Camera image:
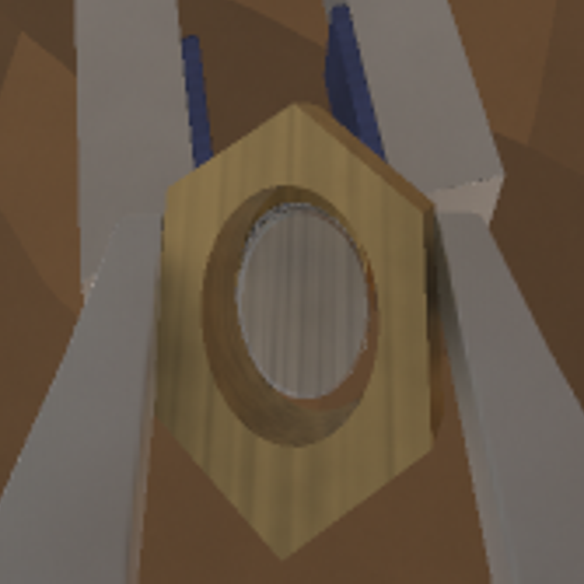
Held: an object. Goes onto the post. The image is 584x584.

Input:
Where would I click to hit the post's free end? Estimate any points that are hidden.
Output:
x=304, y=300

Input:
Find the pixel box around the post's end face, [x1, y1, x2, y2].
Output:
[238, 210, 370, 399]

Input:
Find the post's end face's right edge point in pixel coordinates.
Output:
x=370, y=300

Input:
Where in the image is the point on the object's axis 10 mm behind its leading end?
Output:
x=288, y=307

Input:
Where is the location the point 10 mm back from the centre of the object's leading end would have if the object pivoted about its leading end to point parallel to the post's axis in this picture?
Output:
x=321, y=302

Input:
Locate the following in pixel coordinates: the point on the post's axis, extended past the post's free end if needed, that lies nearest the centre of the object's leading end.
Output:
x=310, y=317

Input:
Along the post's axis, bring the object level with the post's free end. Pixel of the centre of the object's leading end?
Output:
x=308, y=274

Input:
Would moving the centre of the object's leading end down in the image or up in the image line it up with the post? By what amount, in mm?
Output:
Down, 2 mm

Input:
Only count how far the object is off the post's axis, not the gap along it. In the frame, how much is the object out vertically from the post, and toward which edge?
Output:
2 mm, toward the top edge
